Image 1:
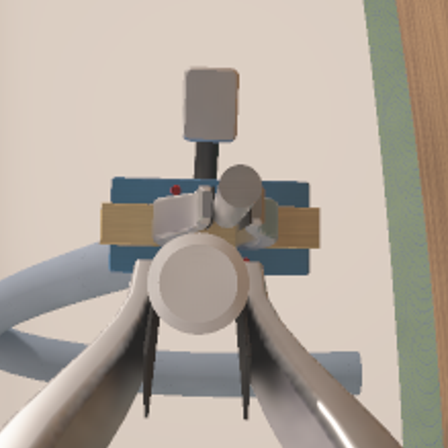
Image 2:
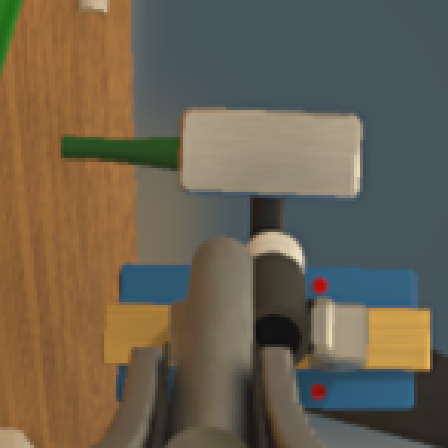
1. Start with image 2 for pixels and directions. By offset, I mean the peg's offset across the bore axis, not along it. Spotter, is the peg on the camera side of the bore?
Yes
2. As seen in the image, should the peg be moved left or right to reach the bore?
Right
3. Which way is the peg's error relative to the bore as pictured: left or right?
Left
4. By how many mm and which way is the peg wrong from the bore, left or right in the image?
10.4 mm left
